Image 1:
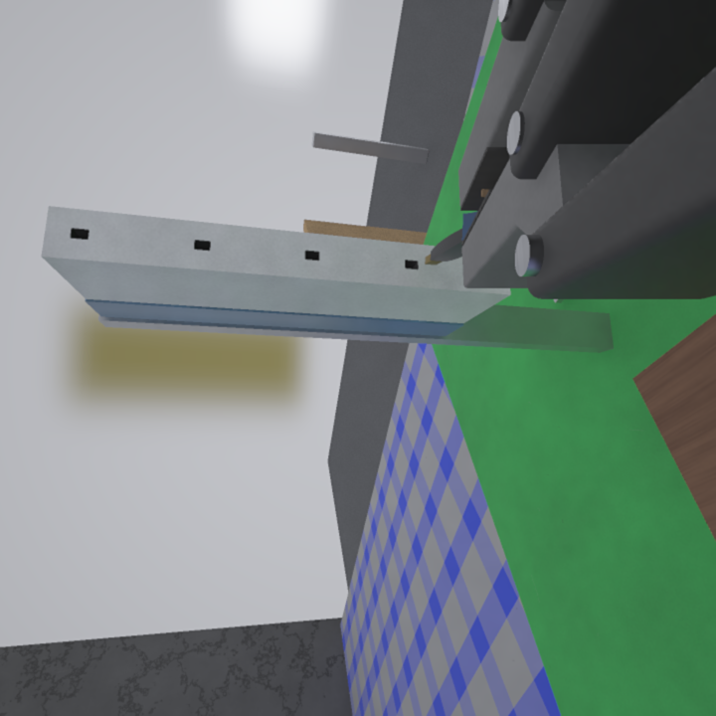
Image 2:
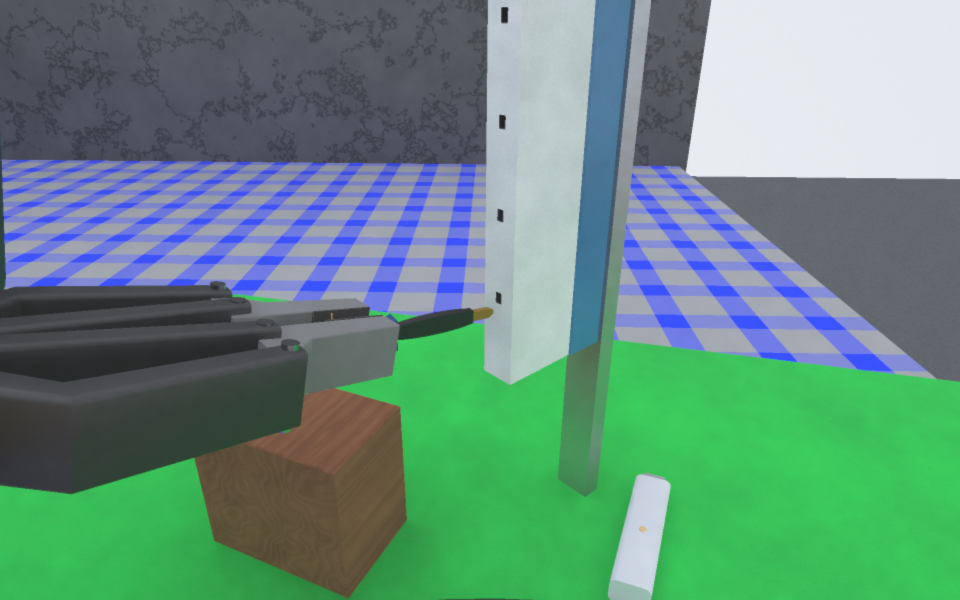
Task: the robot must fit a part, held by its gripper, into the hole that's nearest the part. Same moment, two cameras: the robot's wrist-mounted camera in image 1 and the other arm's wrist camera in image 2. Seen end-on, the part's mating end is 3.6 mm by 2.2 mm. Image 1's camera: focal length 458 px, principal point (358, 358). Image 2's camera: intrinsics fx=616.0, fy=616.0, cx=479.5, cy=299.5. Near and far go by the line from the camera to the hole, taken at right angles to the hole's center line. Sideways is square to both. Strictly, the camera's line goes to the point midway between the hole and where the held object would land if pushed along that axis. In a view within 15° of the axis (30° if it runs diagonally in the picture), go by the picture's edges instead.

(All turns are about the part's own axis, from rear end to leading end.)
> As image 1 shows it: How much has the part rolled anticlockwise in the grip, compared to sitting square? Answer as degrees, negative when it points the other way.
0

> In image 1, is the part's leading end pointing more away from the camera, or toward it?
away
